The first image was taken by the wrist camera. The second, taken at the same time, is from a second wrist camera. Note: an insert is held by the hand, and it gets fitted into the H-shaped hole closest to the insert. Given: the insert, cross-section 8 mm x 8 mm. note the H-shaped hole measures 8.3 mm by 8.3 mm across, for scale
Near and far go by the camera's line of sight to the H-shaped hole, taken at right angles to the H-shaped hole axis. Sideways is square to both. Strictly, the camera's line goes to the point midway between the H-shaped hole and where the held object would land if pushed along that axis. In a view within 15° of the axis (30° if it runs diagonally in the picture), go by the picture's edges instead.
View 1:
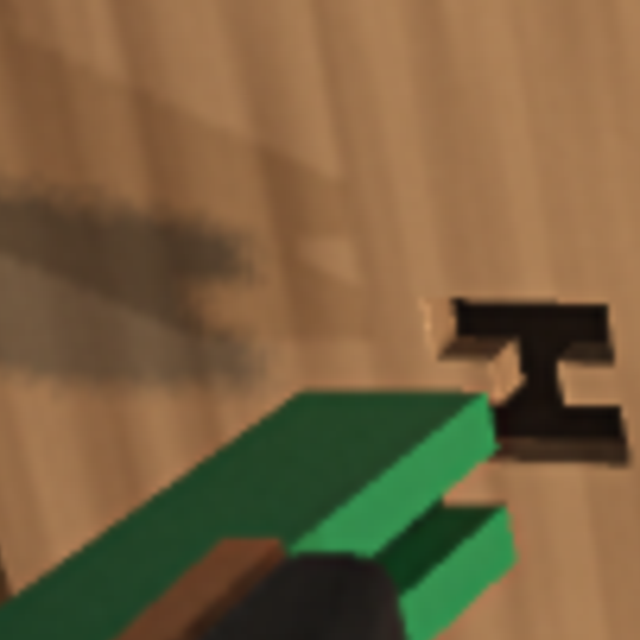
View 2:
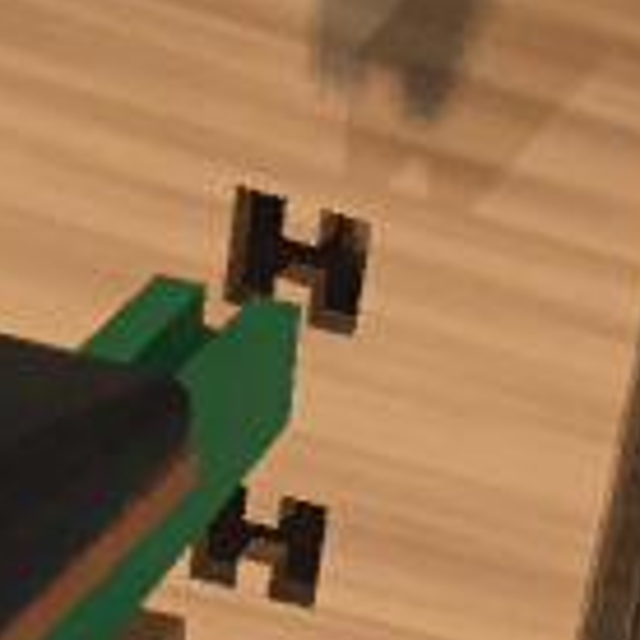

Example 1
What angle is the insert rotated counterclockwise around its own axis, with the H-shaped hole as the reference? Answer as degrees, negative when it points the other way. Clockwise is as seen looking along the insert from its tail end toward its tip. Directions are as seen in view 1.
2
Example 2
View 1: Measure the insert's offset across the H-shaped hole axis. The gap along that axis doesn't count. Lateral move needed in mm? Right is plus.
1 mm
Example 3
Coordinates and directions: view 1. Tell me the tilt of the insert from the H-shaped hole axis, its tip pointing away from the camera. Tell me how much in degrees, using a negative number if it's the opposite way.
2
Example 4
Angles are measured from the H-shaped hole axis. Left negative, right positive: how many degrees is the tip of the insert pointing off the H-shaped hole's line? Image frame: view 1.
3°
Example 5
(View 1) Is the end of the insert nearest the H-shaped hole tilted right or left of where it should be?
right
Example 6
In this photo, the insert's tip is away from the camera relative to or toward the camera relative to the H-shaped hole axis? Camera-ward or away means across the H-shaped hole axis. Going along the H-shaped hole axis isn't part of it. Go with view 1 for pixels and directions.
toward
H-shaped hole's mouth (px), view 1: [527, 383]
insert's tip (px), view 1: [415, 472]
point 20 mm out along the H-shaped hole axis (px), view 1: [327, 586]
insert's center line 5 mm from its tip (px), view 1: [360, 517]
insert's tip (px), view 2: [228, 345]
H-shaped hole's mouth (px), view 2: [296, 262]
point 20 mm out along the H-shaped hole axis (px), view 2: [137, 404]
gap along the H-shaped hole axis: 12 mm
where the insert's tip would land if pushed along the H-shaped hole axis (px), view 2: [313, 267]
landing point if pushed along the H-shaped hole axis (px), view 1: [525, 363]
